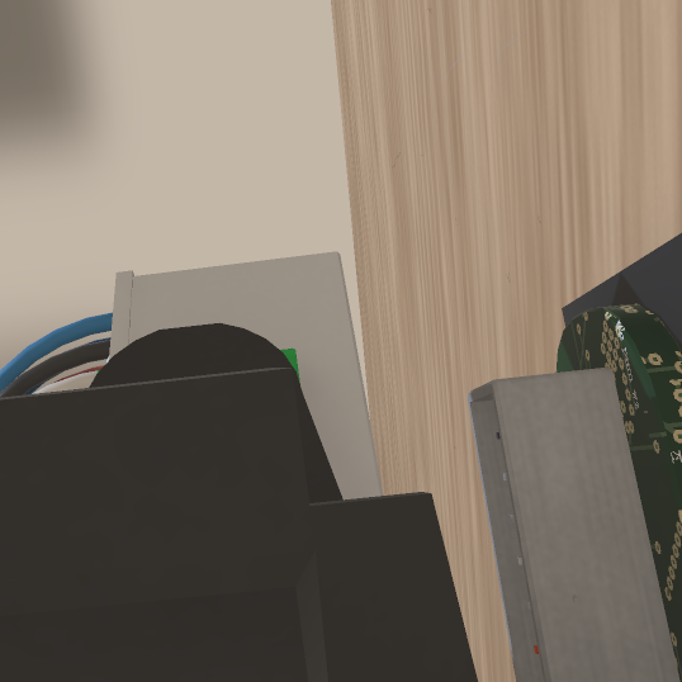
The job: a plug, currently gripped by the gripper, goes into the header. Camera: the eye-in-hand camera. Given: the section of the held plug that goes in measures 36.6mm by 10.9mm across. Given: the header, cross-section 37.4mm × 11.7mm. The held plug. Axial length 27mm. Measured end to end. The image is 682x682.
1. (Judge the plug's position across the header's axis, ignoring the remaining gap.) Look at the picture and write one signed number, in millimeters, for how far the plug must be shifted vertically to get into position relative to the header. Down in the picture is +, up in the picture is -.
+18.8 mm
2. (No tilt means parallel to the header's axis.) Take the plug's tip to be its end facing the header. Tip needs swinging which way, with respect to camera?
Away from the camera.
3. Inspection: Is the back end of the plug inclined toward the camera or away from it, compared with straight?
The back end is inclined 2° away from the camera.
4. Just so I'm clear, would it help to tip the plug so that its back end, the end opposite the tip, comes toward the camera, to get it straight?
Yes
